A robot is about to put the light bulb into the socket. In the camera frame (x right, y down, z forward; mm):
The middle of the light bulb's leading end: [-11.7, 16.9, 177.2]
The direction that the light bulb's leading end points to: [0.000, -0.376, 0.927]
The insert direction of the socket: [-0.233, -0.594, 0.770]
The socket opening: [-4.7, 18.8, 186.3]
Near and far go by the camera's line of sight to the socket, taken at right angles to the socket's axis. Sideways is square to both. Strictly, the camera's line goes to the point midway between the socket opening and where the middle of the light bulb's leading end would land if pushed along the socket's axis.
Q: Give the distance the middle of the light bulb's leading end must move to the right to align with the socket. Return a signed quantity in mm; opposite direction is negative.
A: 6.8

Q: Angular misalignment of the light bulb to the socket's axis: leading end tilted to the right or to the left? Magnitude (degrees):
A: 10° right

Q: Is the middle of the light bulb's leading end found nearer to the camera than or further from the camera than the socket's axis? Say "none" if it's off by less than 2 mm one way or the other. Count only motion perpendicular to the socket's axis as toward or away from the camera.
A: nearer

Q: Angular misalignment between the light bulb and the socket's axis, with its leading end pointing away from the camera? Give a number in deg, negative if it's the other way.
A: 18
